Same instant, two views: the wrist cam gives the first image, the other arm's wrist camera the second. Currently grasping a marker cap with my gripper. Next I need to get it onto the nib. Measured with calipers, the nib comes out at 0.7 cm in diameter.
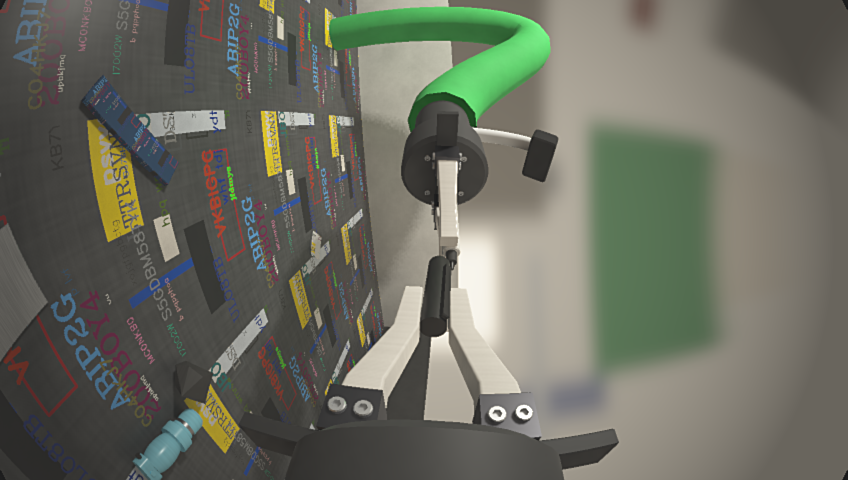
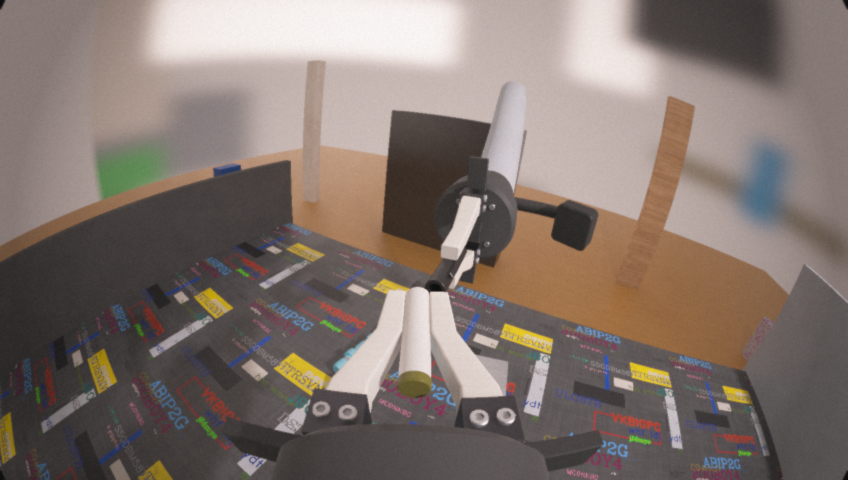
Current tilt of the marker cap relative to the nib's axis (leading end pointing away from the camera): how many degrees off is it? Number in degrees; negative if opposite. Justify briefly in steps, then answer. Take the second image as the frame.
Leading end at (435, 289)
30 mm back along its center line: (449, 266)
If it were straight, that would be at (433, 261)
The difference has a component of 3.5 px away from the camera
At about 1.39 px/mm, that's 3.5 / 1.39 = 2.5 mm
Its tail end leans asin(2.5 / 30) = 5° that way, so its leading end points toward the camera
So: -5
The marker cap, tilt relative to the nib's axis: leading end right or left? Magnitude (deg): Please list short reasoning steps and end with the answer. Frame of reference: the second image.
Leading end at (435, 289)
30 mm back along its center line: (449, 266)
If it were straight, that would be at (433, 261)
The difference has a component of 15.7 px right
At about 1.62 px/mm, that's 15.7 / 1.62 = 9.7 mm
Its tail end leans asin(9.7 / 30) = 19° that way, so its leading end points left
So: 19° left
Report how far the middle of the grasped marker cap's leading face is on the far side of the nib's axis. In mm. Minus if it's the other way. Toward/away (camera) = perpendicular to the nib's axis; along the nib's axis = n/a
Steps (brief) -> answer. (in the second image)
The second image: leading end at (435, 289), nib at (418, 281)
The first image: leading end at (439, 264), nib at (451, 269)
Let g be the gap along the axis, d the offset away from the second image's camera, and s the offset to the right in the second image
s ≈ 8.6 mm
In the second image it looks -4.2 mm out along the axis: 0.56 g - 0.82 d + 0.04 s = -4.2
In the first image it looks -2.9 mm out along the axis: 0.79 g - 0.09 d - 0.61 s = -2.9
Solving: g = 3.9 mm, d = 8.2 mm
So: +8.2
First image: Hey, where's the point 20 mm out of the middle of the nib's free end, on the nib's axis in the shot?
(453, 298)
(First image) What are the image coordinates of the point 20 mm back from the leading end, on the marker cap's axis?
(437, 285)
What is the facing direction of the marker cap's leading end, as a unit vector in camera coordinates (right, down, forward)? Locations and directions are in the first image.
[0.09, -0.46, 0.88]
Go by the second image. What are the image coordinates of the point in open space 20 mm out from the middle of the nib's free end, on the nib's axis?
(418, 261)
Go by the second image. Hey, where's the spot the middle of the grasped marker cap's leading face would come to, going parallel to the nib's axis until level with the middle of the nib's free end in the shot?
(435, 294)
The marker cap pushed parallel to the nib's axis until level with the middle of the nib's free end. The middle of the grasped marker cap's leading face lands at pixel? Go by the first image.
(439, 259)
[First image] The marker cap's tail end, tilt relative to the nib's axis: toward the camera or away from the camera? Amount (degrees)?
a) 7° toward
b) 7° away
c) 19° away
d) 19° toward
d
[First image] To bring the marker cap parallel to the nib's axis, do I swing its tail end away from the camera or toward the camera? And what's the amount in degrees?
19° away
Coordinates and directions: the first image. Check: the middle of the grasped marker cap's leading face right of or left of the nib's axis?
left
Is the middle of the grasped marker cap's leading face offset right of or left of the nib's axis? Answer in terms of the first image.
left
